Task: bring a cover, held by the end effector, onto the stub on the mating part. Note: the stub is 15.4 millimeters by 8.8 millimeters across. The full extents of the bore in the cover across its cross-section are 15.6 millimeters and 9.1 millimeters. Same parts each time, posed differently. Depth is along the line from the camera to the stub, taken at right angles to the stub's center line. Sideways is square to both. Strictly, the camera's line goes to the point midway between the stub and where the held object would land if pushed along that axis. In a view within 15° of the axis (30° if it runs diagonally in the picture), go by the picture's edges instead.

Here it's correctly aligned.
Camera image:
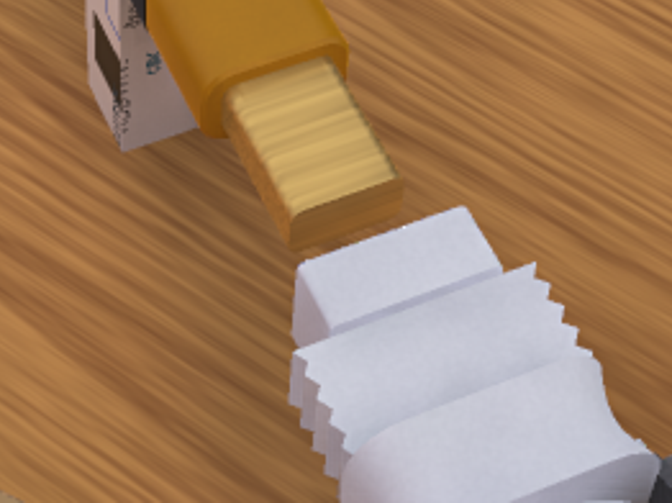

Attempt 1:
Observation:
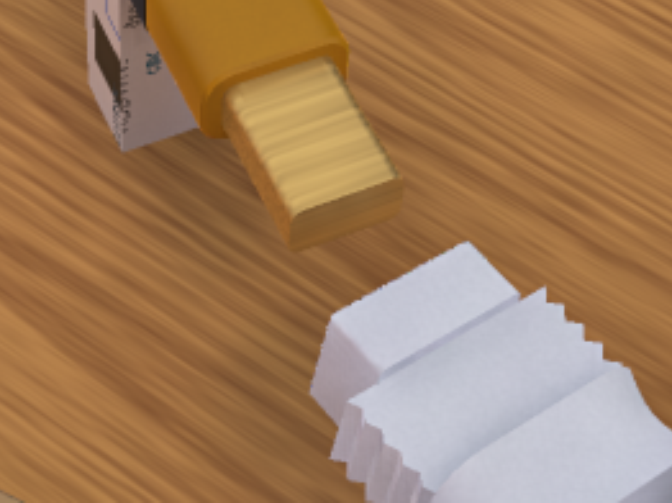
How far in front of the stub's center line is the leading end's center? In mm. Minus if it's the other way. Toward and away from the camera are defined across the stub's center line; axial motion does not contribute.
-4.8

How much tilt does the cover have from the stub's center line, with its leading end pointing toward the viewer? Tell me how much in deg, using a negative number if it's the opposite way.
5

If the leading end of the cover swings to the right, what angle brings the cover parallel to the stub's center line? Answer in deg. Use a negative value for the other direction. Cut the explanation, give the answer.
13

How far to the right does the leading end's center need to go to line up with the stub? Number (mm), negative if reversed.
1.6

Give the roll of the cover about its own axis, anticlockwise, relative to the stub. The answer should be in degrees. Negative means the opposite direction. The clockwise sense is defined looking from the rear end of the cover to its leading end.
-9
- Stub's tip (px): (346, 215)
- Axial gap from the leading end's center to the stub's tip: 12.0 mm

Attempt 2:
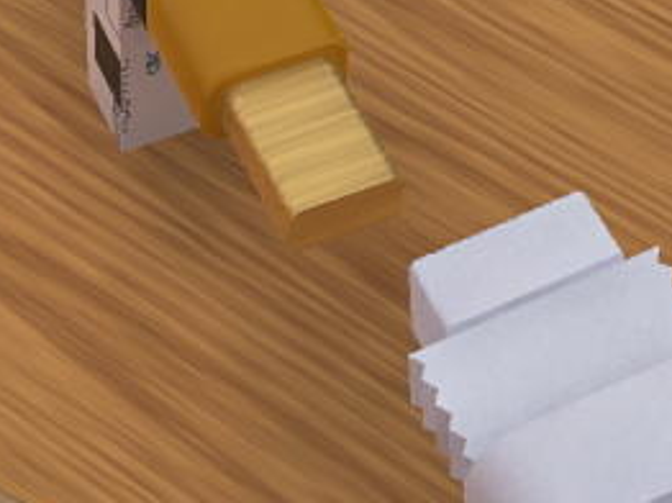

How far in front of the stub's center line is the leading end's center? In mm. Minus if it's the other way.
4.1

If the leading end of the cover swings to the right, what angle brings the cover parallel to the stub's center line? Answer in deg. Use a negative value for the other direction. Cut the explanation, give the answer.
0

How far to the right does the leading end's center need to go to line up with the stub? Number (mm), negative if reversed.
-12.6

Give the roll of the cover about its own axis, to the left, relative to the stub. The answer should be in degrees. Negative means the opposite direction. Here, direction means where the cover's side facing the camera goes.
7
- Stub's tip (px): (346, 215)
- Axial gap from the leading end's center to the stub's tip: 17.4 mm
